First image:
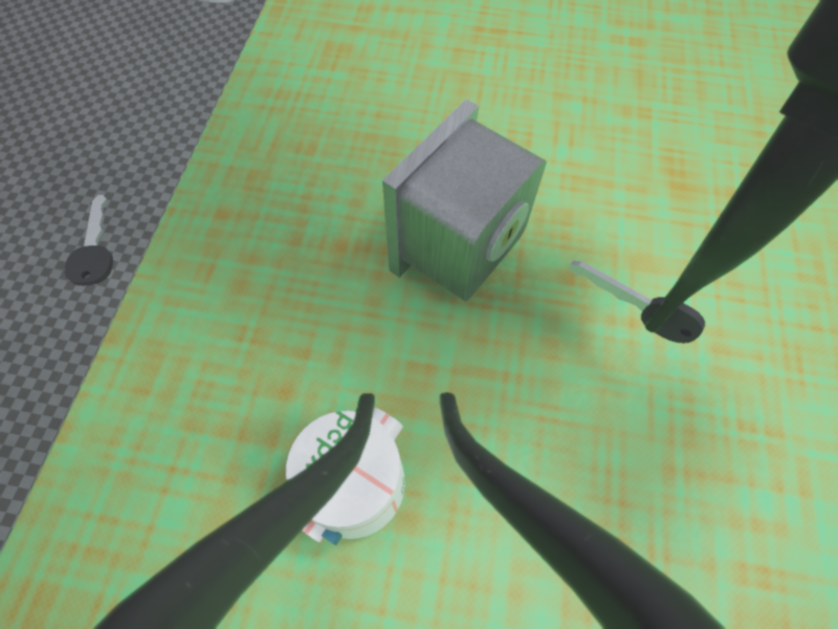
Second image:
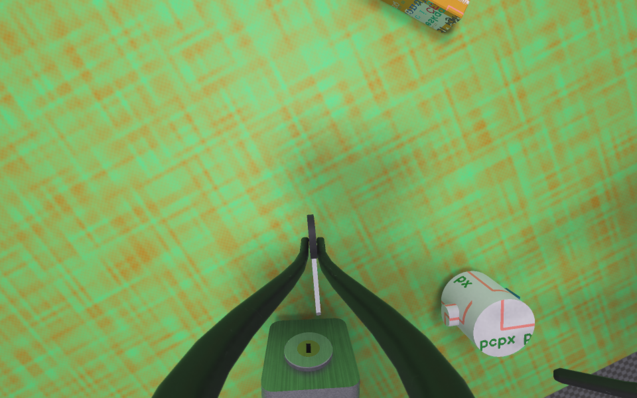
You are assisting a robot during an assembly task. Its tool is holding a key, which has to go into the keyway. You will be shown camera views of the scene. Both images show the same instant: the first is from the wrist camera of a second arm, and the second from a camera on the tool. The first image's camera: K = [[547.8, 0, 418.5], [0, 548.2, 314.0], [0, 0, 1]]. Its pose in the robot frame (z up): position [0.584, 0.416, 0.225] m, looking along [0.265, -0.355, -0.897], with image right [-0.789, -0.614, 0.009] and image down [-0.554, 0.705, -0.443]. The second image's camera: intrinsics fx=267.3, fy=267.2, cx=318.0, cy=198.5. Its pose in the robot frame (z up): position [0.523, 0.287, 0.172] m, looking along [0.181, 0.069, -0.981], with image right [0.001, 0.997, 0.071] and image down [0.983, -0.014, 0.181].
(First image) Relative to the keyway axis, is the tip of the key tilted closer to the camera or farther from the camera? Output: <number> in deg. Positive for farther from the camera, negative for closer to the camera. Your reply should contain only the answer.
-4

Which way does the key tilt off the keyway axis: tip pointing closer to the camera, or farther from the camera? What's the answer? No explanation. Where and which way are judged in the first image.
Closer

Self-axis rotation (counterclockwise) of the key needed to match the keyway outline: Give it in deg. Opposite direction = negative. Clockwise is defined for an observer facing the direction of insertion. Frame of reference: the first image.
0

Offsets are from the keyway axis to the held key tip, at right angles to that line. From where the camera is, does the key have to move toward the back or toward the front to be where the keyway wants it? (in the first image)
back

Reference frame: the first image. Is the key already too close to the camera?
Yes
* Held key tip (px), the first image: (570, 263)
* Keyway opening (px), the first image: (510, 233)
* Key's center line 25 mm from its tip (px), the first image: (631, 298)
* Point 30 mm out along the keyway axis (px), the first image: (573, 272)
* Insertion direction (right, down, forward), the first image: [-0.79, -0.55, 0.27]
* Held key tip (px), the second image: (318, 314)
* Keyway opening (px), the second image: (308, 348)
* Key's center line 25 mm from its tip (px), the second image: (314, 267)
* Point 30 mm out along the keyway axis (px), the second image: (308, 299)
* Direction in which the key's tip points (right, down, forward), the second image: [0.08, 0.99, 0.15]
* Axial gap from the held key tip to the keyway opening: 28.3 mm
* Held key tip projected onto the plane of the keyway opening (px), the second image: (318, 363)
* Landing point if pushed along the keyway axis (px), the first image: (507, 225)
